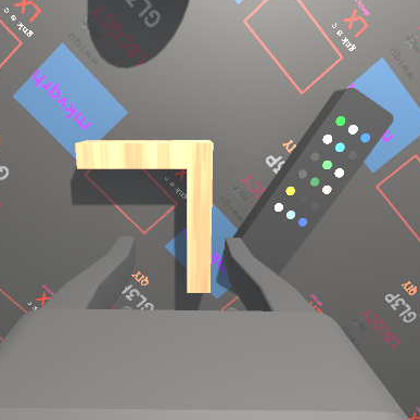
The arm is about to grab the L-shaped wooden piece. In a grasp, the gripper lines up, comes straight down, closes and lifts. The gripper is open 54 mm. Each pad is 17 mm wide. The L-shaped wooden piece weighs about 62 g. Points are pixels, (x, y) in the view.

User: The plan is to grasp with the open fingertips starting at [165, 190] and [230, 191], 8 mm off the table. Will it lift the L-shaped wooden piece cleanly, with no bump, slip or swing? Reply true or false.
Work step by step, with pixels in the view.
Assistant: Way in: clear.
The fingers overlap it by 19 mm from their tips.
Width at the pads: 18 mm
Once gripped, the pads press on it head-on.
Weight: about 62 g
Center of mass: [173, 192], 20 mm horizontally from the middle of where it's gripped
The pads can hold that.
Answer: true
